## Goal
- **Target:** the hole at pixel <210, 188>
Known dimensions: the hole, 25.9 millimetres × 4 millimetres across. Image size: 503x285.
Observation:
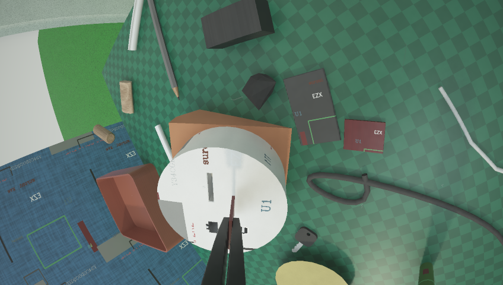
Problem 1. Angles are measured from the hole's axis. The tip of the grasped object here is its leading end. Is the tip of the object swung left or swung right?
It's swung left.

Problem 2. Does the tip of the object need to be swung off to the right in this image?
Yes.

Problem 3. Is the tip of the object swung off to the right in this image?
No.

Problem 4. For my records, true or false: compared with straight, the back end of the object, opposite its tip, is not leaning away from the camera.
True

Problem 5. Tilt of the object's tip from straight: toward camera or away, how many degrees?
Away, 7°

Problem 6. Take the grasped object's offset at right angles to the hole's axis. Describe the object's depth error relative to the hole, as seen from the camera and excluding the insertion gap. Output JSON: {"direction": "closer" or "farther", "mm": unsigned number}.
{"direction": "farther", "mm": 7.6}

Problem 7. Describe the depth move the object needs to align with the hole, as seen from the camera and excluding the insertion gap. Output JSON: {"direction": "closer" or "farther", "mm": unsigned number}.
{"direction": "closer", "mm": 7.6}

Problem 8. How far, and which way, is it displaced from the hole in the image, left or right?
21.0 mm right
